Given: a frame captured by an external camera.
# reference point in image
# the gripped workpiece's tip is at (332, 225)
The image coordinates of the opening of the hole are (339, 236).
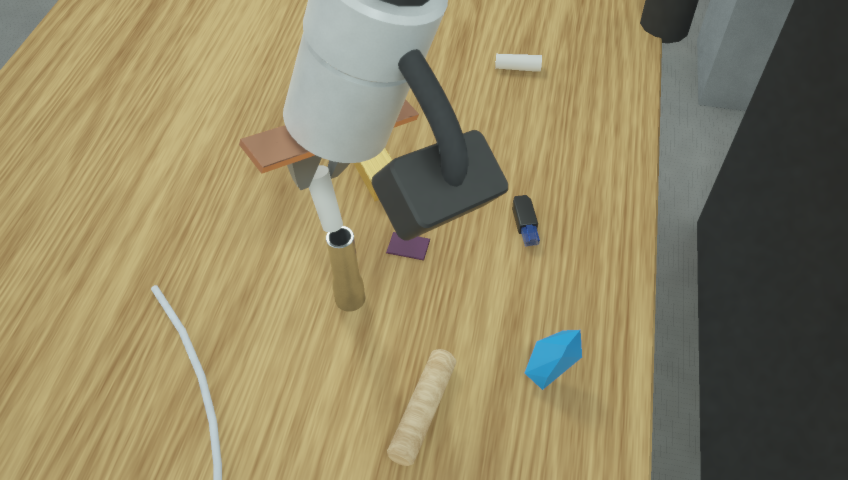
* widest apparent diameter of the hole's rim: 23 px
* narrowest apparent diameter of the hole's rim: 18 px
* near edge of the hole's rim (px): (341, 245)
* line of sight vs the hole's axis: 38.3°
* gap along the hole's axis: 10 mm
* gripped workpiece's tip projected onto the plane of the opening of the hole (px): (334, 234)
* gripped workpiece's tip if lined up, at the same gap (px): (338, 227)

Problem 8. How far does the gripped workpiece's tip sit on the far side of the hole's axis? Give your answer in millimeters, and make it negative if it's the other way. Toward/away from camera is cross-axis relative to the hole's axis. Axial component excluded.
2

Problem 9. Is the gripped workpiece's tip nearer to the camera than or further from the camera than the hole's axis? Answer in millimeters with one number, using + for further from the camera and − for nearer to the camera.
2

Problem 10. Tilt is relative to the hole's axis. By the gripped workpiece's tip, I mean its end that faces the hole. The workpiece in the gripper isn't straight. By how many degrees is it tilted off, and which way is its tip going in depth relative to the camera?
15.2°, tip toward the camera

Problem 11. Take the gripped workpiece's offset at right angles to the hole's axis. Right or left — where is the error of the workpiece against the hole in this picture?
Left

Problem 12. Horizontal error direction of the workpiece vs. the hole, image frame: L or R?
L
